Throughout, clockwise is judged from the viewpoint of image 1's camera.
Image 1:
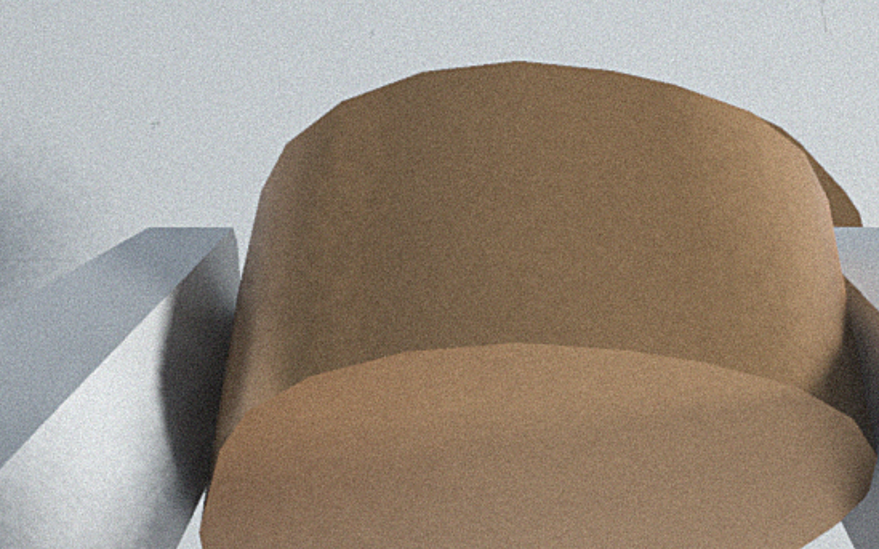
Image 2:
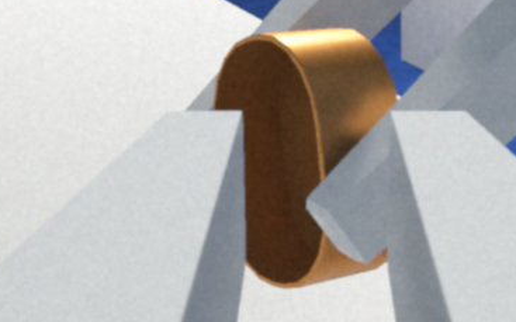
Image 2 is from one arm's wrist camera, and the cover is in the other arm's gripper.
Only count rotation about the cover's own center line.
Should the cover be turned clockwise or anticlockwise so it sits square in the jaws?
anticlockwise
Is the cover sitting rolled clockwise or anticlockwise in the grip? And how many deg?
clockwise, 18°
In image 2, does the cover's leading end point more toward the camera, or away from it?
toward
